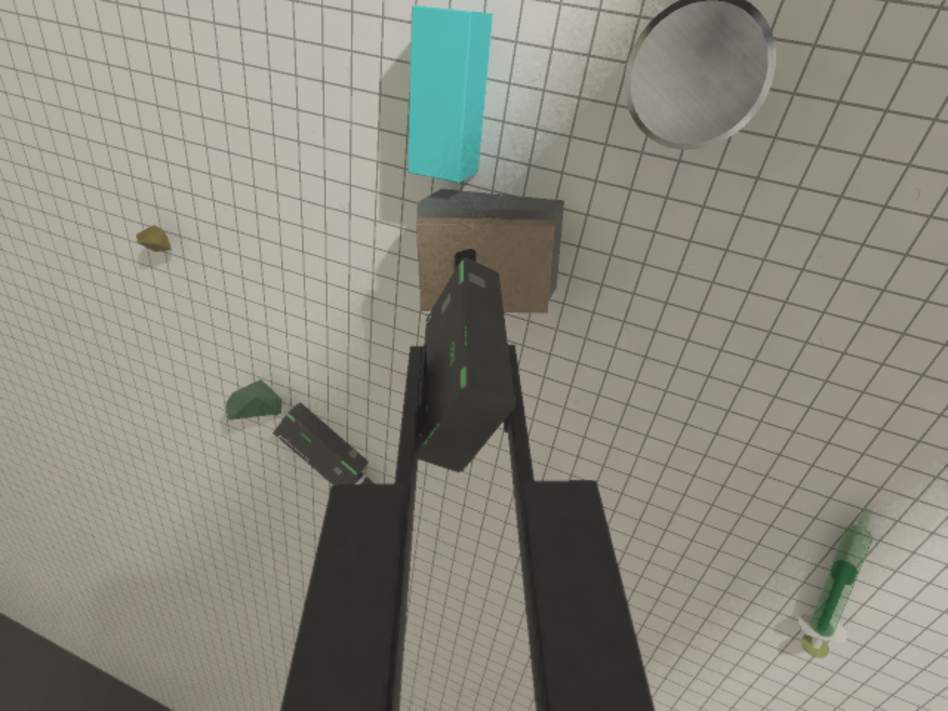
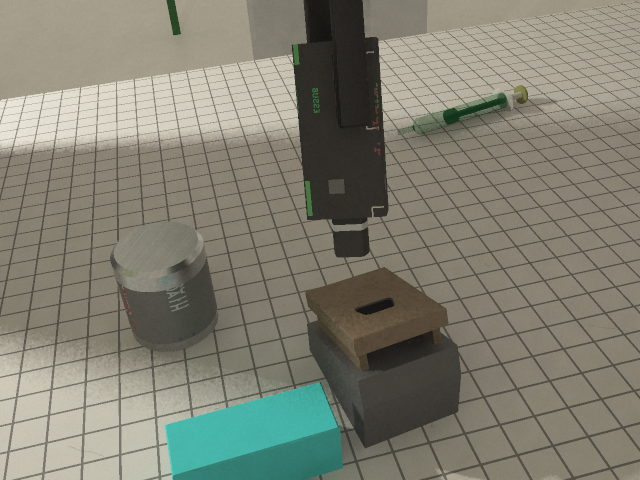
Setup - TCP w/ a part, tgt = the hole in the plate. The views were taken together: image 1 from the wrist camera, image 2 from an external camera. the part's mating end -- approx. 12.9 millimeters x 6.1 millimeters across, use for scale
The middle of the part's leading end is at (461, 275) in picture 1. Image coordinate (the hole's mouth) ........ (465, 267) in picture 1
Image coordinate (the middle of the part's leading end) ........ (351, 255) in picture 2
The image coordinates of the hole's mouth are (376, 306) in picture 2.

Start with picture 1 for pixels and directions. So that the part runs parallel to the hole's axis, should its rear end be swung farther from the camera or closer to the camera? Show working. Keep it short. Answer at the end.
If it were straight, the part would be seen about 23° from end-on
It's seen about 30° from end-on
Its rear end leans 30 - 23 = 7° farther from the camera, so its tip points closer to the camera
Answer: Closer

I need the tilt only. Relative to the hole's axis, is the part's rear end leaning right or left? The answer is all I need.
Right

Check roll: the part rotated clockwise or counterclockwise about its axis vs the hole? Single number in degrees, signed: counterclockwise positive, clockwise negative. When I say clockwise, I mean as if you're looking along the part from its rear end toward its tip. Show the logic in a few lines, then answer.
Across its tip, its midline runs from (454, 272) to (468, 279)
Matched to the hole, that would run from (453, 275) to (469, 275)
So it's rolled about 29° clockwise
Answer: -29

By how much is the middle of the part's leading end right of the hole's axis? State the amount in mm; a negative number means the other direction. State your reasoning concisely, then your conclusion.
Tip at (461, 275), hole at (465, 267)
Gap along the axis ≈ 22.6 mm
Pushed straight in, it lands at (464, 252)
Its miss has a component of 2.5 px left
Scale that way ≈ 2.59 px/mm
Offset = 2.5 / 2.59 = 1.0 mm
Answer: -1.0

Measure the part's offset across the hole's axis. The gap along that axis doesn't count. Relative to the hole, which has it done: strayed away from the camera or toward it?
toward

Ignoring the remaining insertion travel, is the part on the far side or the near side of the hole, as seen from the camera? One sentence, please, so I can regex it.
It is on the near side.
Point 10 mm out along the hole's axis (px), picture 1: (463, 277)
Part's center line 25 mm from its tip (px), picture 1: (461, 316)
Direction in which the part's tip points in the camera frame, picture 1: [-0.02, -0.62, 0.78]
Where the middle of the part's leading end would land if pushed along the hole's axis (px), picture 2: (361, 311)
